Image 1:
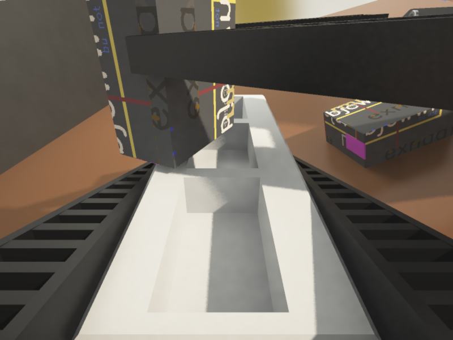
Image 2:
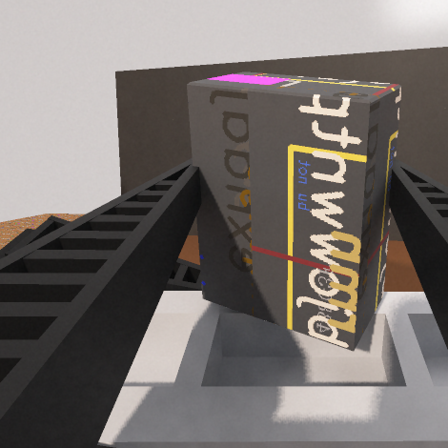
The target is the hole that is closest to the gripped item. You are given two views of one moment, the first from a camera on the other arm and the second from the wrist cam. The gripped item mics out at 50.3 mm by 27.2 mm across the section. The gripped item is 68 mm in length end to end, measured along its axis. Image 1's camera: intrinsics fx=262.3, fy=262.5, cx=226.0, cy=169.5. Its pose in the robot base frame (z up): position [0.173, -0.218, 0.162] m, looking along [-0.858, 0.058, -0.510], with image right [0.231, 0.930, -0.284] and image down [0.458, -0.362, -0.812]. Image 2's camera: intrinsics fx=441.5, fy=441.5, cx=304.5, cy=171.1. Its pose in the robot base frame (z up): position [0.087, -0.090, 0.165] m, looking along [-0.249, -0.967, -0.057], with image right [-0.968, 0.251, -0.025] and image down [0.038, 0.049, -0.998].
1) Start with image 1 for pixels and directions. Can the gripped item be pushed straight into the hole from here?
Not yet. Turn the gripped item 27° counterclockwise, as seen from its rear end. Move the gripped item 1.83 cm right and 0.12 cm away from the camera. Then push it straight in.

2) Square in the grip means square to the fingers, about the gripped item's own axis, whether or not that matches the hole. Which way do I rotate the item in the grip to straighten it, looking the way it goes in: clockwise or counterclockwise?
counterclockwise

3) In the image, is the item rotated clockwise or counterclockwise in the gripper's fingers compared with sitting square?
clockwise

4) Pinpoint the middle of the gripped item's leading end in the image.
[183, 139]

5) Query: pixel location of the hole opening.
[222, 141]

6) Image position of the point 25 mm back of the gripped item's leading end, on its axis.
[178, 83]

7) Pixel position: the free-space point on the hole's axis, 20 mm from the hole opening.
[222, 99]

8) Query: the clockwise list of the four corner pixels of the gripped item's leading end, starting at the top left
[123, 154], [190, 119], [232, 126], [174, 169]

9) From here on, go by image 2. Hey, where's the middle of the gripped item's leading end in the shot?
[293, 299]

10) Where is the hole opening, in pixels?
[303, 346]

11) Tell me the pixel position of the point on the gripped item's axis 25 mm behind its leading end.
[294, 228]

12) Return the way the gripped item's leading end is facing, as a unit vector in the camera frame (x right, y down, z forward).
[-0.02, 0.94, 0.34]

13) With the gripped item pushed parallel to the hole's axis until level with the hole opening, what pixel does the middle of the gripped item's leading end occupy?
[293, 305]

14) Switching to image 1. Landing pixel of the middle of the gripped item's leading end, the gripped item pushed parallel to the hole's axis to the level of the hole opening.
[184, 144]
